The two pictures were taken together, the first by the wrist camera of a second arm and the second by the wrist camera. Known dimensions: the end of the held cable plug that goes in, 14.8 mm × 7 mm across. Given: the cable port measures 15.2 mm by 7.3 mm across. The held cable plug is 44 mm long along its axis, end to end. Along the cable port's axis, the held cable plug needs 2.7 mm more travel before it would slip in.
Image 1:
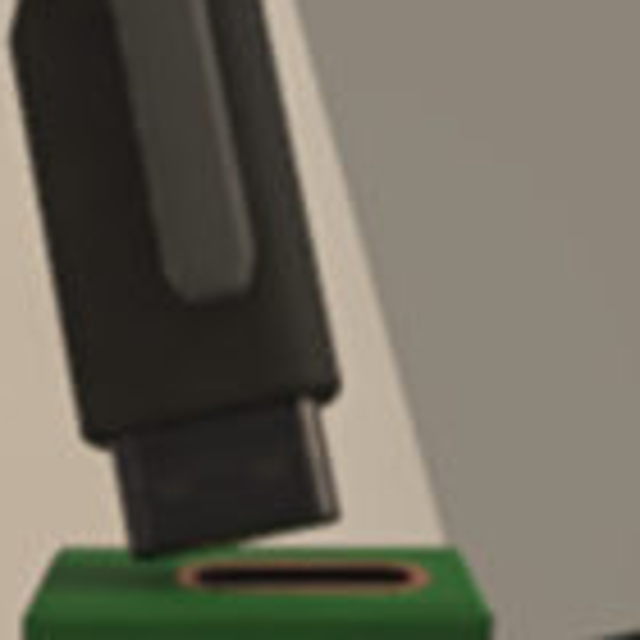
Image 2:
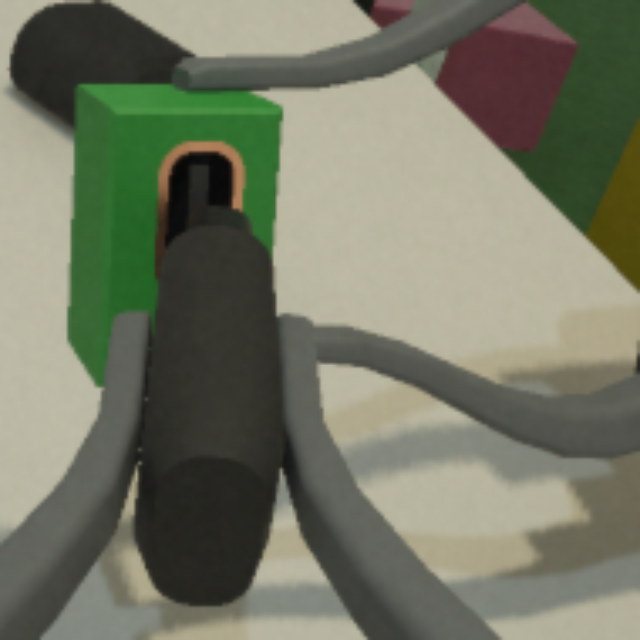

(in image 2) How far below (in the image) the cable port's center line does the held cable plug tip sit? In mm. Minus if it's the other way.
4.6
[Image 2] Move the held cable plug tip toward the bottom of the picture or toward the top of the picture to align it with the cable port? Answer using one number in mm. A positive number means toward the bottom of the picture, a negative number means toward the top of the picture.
-4.6
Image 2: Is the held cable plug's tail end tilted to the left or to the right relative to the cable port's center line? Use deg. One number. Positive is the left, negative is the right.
18.4
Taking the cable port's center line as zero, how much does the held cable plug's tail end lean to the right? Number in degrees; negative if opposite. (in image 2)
-18.4
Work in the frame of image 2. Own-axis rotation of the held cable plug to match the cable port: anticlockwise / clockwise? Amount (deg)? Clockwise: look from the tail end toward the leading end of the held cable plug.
2.1° anticlockwise
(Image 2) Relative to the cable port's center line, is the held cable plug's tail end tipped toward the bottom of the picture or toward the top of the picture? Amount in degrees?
10.0° down
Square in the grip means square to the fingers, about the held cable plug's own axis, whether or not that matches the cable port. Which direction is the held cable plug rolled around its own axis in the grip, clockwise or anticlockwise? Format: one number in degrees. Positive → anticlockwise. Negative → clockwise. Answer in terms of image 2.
-5.9
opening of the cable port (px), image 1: (303, 575)
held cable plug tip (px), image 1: (237, 540)
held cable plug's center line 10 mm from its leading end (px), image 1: (209, 400)
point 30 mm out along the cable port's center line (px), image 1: (304, 138)
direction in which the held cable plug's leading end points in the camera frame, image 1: [0.19, 0.97, -0.15]
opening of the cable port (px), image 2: (199, 220)
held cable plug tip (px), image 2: (213, 268)
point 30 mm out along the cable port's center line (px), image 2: (302, 307)
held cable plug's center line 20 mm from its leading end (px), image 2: (210, 367)
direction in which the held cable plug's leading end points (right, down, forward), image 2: [0.00, -0.37, 0.93]
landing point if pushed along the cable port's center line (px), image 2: (205, 261)
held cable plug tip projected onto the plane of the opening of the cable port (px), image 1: (237, 579)
